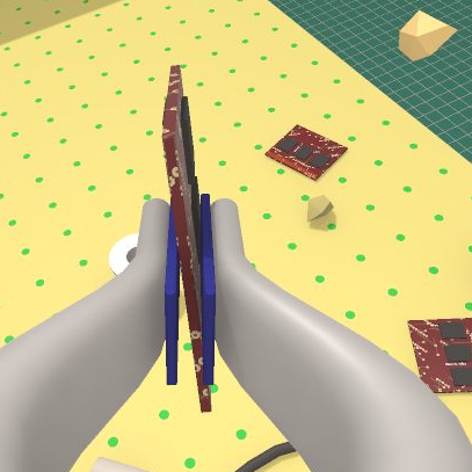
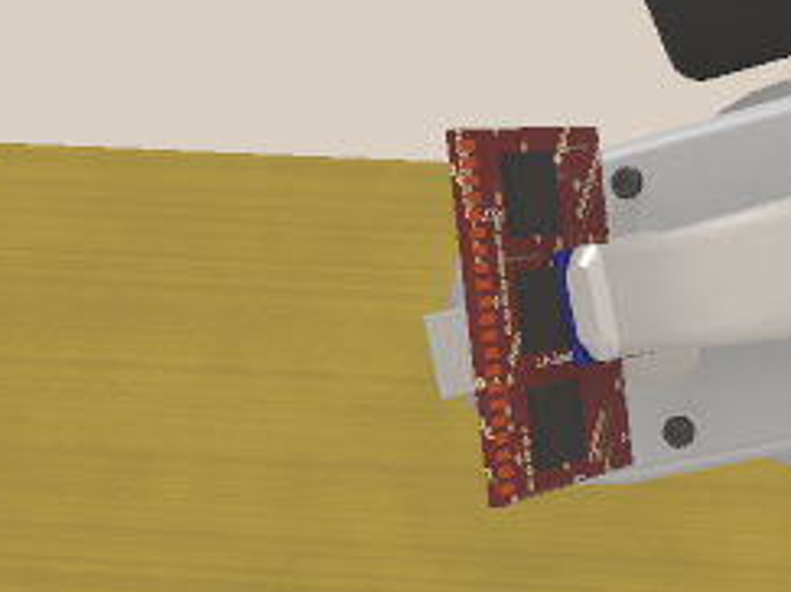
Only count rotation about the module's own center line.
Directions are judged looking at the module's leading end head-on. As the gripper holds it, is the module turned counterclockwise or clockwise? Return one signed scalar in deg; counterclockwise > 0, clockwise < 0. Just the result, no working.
-7
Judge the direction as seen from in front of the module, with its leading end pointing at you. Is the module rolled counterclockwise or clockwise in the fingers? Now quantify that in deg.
clockwise, 7°
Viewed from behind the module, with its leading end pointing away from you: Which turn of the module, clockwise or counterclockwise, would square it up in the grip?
clockwise
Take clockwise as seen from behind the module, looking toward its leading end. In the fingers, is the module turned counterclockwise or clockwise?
counterclockwise
